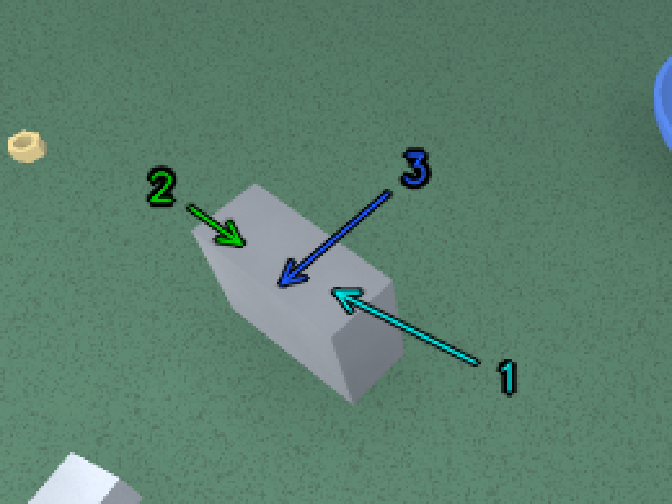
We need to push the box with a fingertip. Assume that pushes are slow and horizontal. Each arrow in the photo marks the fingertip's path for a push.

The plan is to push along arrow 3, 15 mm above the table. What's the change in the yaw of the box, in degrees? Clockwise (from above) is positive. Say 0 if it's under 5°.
-47
